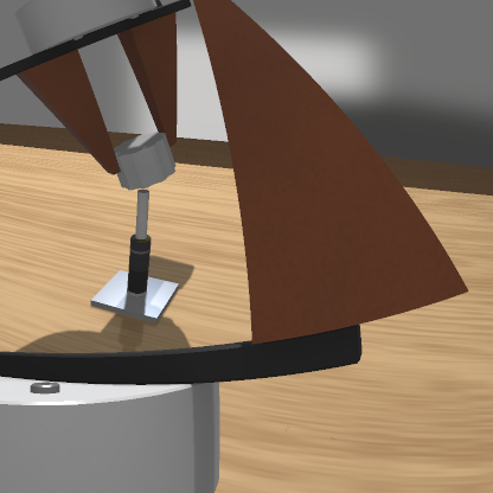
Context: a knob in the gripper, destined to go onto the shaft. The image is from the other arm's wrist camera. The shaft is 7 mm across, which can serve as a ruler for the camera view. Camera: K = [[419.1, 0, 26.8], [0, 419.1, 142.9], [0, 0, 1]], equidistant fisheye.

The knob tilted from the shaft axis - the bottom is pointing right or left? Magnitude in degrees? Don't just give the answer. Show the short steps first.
Bottom at [148, 176]
20 mm back along its center line: [137, 145]
If it were straight, that would be at [149, 143]
The difference has a component of 12.0 px left
At about 1.72 px/mm, that's 12.0 / 1.72 = 7.0 mm
Its rear end leans asin(7.0 / 20) = 20° that way, so its bottom points right
=> right, 20 degrees
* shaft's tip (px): [143, 191]
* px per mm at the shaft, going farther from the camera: 0.5
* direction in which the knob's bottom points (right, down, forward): [0.38, 0.91, 0.15]
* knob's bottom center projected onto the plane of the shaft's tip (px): [148, 190]
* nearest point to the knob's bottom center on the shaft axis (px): [144, 176]
